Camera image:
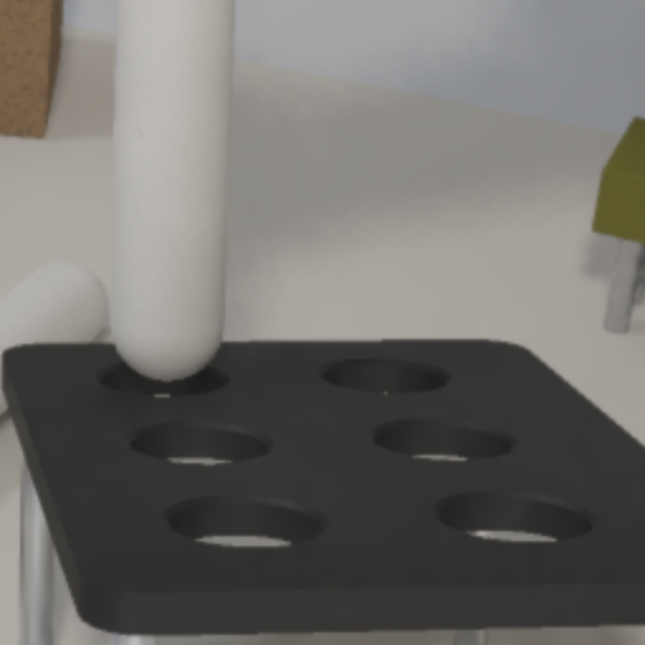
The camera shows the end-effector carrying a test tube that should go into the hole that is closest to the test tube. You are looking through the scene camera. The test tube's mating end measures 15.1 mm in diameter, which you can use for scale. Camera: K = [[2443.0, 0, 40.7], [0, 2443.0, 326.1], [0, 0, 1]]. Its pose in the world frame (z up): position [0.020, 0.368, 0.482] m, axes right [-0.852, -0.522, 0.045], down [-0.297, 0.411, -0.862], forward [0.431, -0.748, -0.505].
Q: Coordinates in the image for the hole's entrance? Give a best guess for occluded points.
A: [162, 377]

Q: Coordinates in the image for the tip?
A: [165, 377]

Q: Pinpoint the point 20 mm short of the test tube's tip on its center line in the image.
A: [169, 229]

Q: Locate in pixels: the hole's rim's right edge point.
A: [225, 379]

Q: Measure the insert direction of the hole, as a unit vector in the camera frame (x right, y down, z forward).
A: [-0.02, 0.97, 0.24]

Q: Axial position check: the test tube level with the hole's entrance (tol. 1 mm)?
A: Yes

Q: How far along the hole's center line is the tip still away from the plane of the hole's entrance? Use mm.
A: 0 mm

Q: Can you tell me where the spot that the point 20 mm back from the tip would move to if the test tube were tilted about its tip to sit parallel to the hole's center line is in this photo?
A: [170, 229]

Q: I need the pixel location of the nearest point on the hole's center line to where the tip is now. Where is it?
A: [162, 376]

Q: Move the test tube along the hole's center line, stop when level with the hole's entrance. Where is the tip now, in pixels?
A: [165, 378]

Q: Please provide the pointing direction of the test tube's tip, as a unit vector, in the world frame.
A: [-0.17, 0.23, -0.96]

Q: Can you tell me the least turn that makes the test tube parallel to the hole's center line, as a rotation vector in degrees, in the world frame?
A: [0, 0, 0]
